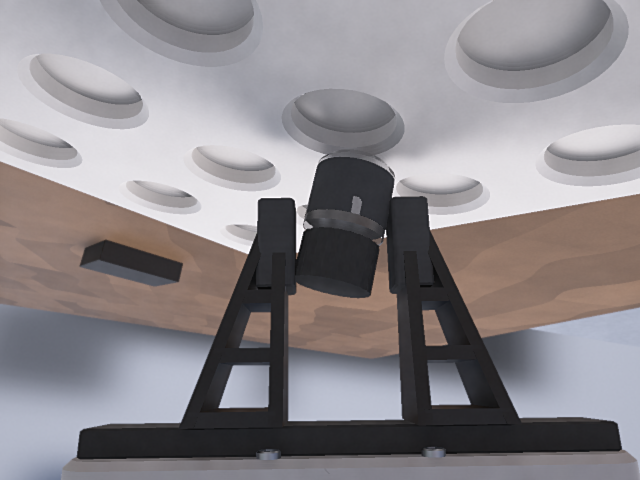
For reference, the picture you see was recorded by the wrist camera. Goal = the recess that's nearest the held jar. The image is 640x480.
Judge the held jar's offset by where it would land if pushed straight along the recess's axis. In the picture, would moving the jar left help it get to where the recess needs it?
Yes
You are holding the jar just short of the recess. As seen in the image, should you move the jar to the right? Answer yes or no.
No
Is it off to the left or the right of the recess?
right
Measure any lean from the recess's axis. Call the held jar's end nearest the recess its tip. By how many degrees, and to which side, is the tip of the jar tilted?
5° to the right
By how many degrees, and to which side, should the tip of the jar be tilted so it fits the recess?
5° to the left
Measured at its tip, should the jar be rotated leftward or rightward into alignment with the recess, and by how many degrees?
Leftward, 5°
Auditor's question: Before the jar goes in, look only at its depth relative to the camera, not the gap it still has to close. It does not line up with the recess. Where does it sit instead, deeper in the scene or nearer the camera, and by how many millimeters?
Deeper in the scene, 11.4 mm
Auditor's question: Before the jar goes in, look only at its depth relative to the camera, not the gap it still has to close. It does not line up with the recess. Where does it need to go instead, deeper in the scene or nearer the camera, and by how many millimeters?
Nearer the camera, 11.4 mm
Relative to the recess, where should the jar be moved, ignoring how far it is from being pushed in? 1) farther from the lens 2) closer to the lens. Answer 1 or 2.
2
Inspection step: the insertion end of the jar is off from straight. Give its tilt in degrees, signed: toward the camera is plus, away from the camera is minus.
2°
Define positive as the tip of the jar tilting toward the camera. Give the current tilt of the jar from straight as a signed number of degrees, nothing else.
2
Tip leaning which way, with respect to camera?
Toward the camera.
